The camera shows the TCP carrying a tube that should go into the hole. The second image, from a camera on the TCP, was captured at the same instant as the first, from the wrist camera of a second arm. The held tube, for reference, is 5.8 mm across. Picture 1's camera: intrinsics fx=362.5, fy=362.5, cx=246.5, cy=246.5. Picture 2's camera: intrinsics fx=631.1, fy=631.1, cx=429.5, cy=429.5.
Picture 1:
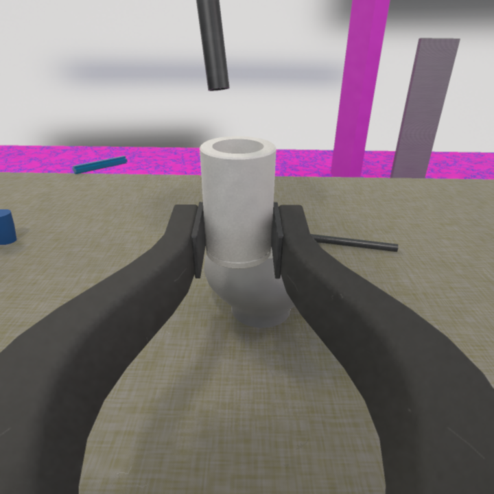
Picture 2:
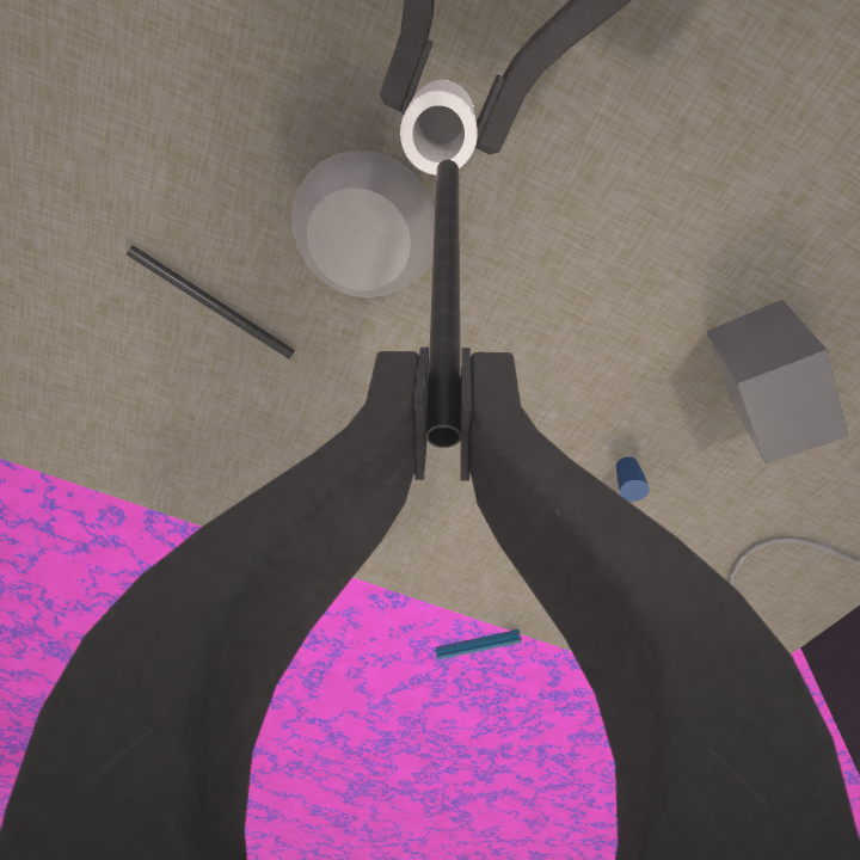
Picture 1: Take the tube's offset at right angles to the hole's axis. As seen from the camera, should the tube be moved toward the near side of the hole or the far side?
near

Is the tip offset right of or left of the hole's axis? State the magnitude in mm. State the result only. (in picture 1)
left, 4.8 mm

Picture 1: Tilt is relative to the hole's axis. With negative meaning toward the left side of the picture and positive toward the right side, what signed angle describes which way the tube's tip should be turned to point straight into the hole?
-6°

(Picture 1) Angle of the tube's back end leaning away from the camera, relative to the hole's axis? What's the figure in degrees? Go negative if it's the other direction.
14

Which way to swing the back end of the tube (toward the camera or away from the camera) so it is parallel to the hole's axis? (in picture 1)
toward

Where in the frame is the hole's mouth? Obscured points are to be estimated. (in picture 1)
[238, 145]

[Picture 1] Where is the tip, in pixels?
[218, 89]

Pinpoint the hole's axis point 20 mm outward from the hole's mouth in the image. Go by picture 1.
[237, 63]

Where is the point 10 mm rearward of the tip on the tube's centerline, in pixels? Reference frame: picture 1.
[213, 47]

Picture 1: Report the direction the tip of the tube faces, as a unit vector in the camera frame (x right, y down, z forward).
[0.11, 0.95, 0.30]

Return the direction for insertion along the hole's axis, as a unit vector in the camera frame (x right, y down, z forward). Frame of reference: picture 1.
[-0.01, 0.85, 0.52]

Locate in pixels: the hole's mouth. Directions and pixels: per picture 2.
[438, 134]

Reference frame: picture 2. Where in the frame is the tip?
[447, 170]

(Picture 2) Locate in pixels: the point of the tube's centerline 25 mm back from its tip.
[446, 223]

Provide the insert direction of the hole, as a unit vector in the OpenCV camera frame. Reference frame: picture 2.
[0.04, -0.55, 0.83]

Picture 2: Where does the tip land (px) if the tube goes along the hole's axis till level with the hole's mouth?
[448, 160]

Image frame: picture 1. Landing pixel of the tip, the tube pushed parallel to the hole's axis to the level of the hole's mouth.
[220, 140]
